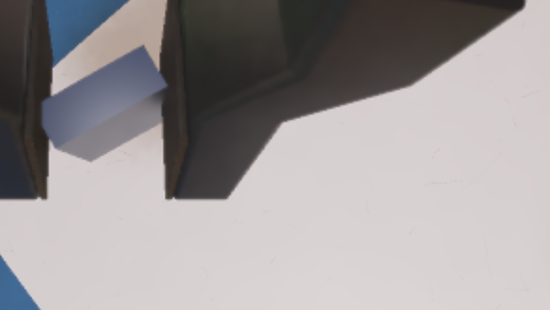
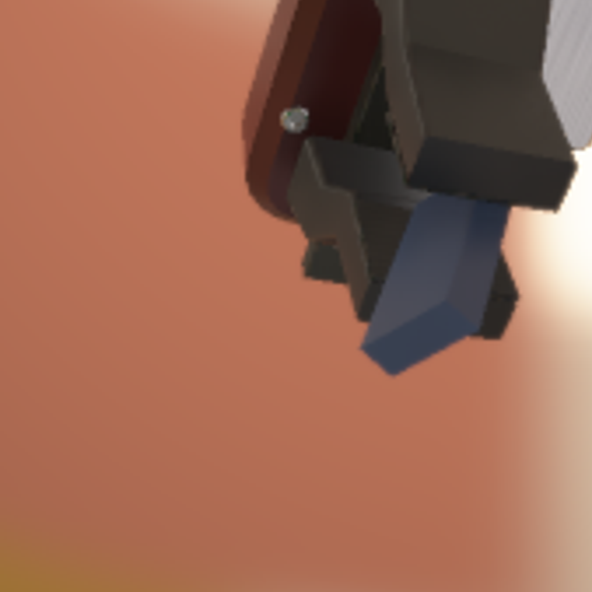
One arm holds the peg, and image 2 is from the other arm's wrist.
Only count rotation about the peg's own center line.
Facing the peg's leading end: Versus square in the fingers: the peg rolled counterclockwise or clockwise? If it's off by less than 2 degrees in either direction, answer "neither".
clockwise

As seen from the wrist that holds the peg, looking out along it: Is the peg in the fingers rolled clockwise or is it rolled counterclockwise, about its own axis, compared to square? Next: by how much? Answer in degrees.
counterclockwise, 28.9 degrees

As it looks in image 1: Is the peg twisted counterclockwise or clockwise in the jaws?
counterclockwise

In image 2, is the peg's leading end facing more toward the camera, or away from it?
toward
